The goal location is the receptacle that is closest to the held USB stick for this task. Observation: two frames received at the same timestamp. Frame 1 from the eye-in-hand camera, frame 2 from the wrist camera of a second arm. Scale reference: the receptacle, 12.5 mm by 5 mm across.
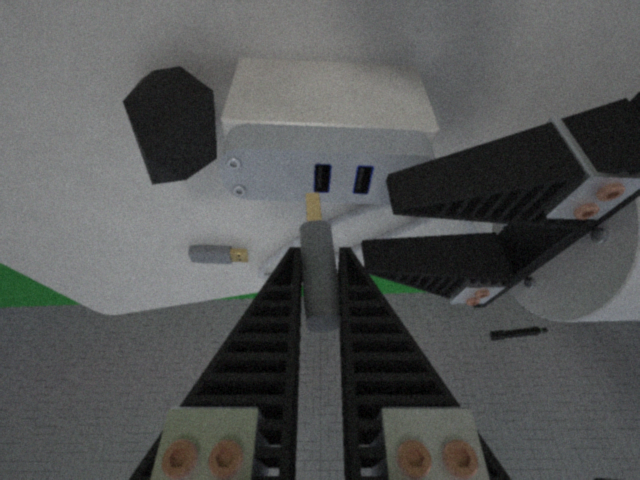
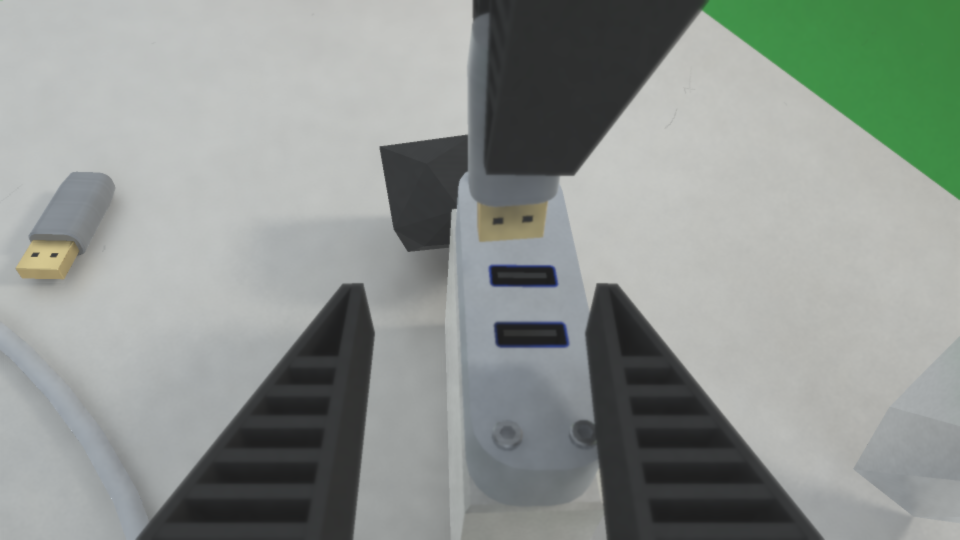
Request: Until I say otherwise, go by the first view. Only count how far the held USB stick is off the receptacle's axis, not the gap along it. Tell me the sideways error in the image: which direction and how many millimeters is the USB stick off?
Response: Left, 3.3 mm
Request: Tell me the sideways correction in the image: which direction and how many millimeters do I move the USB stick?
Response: Right, 3.3 mm
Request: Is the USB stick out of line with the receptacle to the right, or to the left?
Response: left
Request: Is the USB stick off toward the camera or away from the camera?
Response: away from the camera
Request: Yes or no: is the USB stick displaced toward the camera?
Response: No
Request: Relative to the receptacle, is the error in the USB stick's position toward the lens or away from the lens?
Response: Away from the lens
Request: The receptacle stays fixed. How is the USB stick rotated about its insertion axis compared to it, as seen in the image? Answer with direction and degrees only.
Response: counterclockwise 3 degrees
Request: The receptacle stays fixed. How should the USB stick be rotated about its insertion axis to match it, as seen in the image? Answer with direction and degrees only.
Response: clockwise 3 degrees
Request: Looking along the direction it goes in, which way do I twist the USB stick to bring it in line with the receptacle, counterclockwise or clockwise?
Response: Twist it 3° clockwise.
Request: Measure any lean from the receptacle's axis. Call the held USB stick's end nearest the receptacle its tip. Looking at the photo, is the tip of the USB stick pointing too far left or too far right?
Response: It's pointing too far left.
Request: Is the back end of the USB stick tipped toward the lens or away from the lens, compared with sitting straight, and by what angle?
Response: Away from the lens, 5°
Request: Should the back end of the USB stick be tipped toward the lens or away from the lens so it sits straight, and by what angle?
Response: Toward the lens, 5°
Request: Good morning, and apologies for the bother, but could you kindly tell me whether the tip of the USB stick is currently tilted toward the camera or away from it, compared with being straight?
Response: Toward
